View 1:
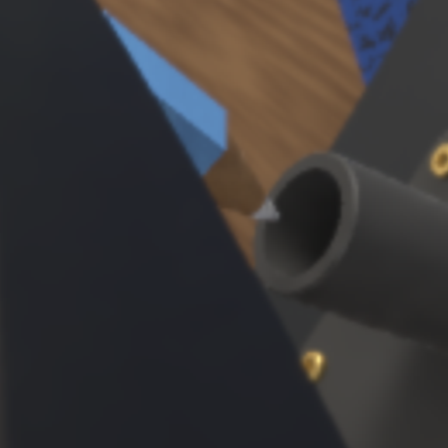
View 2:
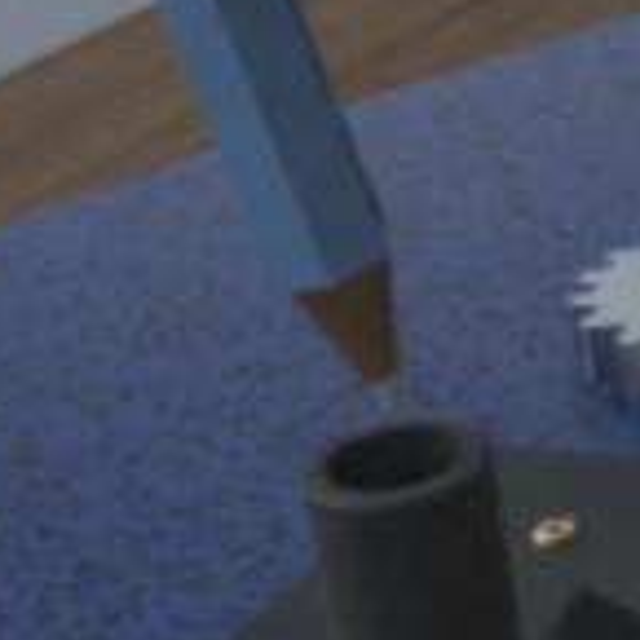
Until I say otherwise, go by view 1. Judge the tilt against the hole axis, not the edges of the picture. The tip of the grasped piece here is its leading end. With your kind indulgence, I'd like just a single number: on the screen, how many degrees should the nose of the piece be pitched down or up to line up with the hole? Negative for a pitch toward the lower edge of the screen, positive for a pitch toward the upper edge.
+13°

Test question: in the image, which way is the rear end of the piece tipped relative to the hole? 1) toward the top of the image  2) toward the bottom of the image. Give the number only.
1

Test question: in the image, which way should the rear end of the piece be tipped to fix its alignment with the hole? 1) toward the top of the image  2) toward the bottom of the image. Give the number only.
2

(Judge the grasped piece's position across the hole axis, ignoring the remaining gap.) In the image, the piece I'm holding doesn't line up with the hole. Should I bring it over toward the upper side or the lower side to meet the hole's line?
upper

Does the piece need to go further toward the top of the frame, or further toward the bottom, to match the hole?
Further toward the top

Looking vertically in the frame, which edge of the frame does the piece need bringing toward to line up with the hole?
The top edge
